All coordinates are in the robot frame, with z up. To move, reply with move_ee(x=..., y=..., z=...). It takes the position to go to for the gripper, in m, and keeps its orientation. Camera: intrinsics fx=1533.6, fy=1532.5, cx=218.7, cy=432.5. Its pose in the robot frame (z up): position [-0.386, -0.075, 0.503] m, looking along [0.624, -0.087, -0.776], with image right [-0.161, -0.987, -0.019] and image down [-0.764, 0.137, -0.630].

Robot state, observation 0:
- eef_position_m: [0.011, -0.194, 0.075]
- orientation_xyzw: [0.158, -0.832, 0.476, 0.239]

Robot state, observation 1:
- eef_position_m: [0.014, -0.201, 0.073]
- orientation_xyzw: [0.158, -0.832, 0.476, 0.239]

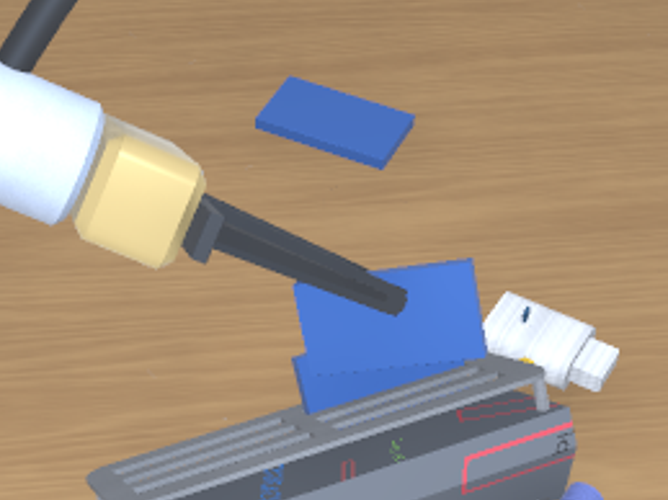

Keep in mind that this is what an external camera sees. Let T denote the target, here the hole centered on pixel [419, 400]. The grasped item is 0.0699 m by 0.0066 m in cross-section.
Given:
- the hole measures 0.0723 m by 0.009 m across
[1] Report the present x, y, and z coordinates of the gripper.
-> [0.014, -0.201, 0.073]
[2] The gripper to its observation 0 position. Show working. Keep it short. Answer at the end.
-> Now at [0.014, -0.201, 0.073]
Move by [-0.003, 0.007, 0.002]
x: 0.014 - 0.003 = 0.011
y: -0.201 + 0.007 = -0.194
z: 0.073 + 0.002 = 0.075
Final answer: move_ee(x=0.011, y=-0.194, z=0.075)
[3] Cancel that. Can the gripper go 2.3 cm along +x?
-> move_ee(x=0.037, y=-0.201, z=0.073)
